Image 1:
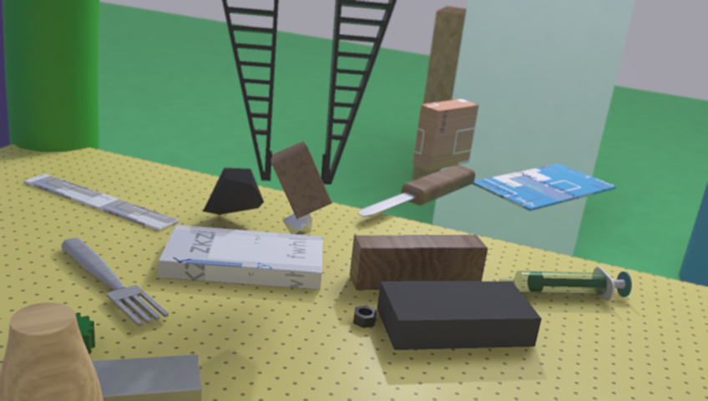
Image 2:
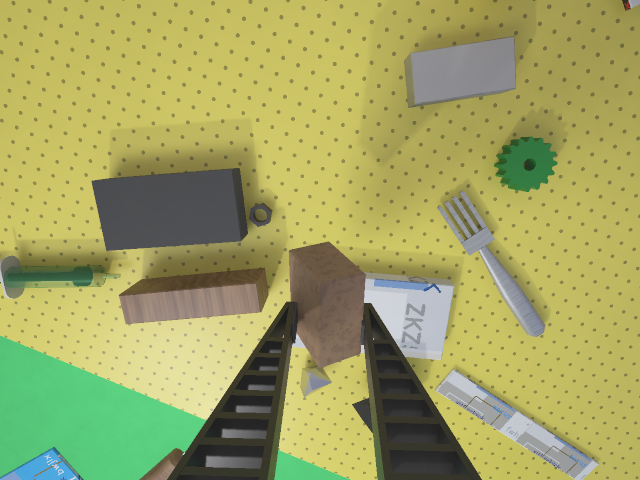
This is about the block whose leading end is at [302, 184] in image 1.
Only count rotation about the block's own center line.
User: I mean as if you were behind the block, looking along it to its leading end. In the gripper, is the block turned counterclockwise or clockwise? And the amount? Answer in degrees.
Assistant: Clockwise, 27°
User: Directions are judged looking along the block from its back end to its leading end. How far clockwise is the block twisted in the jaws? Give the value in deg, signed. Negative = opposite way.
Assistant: 27
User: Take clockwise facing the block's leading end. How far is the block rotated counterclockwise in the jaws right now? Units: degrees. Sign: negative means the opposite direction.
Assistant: 27
